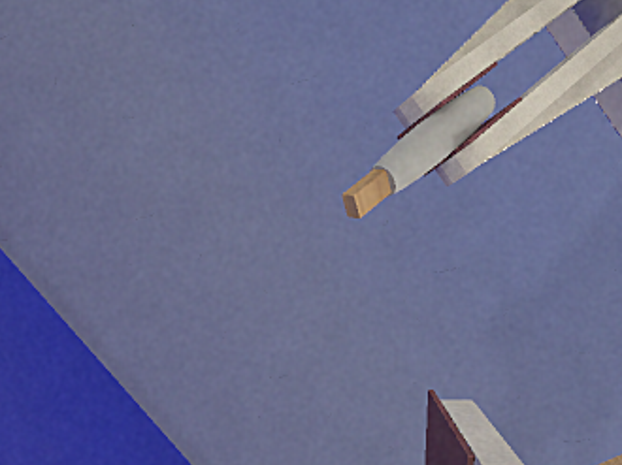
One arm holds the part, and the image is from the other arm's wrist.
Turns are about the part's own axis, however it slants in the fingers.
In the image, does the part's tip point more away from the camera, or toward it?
Toward

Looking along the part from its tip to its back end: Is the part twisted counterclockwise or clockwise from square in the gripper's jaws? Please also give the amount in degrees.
Clockwise, 31 deg

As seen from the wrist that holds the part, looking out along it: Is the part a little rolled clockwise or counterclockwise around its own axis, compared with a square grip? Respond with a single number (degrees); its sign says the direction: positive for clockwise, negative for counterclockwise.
-31
